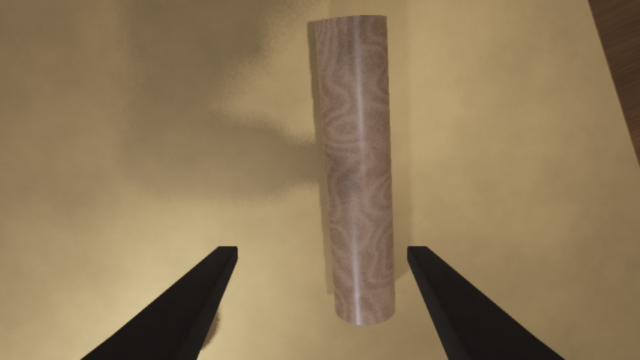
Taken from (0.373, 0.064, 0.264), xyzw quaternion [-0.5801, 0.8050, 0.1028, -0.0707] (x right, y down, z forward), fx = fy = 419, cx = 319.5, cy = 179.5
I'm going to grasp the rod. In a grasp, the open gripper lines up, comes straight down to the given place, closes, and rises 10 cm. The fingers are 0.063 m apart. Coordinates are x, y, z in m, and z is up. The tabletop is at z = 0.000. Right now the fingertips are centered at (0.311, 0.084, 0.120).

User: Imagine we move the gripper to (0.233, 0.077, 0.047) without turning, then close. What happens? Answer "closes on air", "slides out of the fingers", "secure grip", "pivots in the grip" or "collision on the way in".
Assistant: closes on air
